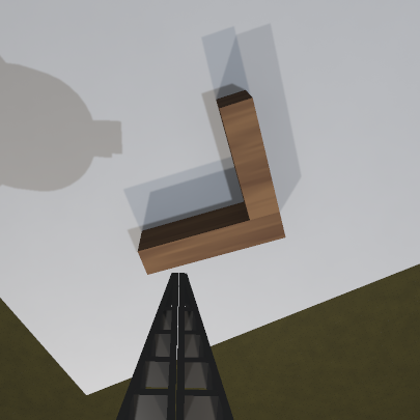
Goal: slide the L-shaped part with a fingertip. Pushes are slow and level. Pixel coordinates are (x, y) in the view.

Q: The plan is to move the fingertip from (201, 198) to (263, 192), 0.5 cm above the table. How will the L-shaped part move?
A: It slides along with almost no turn.
